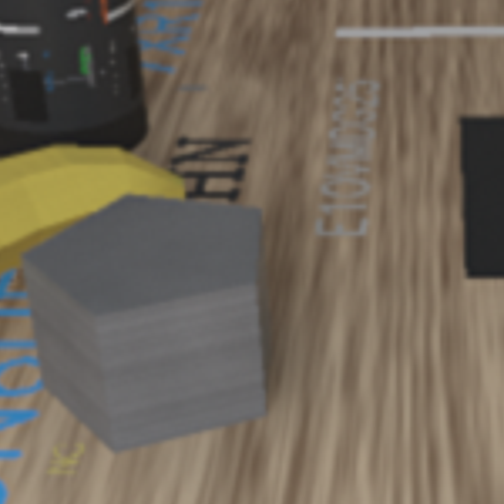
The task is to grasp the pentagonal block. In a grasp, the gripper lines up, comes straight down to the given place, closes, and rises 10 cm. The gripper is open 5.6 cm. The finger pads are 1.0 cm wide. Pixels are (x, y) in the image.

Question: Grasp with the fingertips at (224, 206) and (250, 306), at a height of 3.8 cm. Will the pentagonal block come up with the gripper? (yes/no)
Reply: yes
